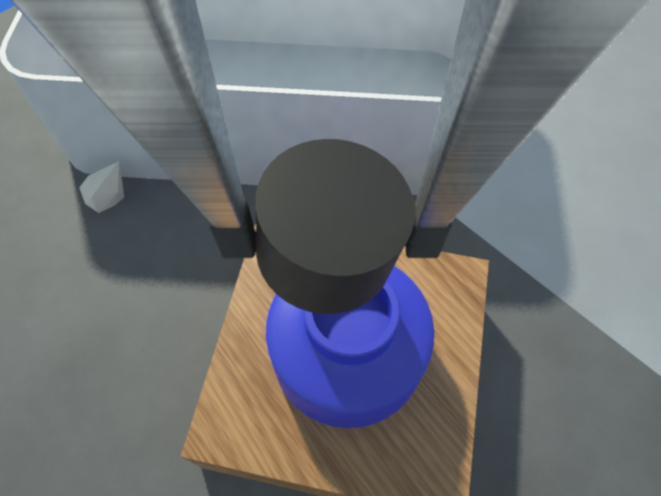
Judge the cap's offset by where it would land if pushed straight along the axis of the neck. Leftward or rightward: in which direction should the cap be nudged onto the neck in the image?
Rightward

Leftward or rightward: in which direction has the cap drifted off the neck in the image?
Leftward

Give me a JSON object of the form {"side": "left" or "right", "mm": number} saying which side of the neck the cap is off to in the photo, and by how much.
{"side": "left", "mm": 9.2}

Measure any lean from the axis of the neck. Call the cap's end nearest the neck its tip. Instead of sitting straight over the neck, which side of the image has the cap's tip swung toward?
Left
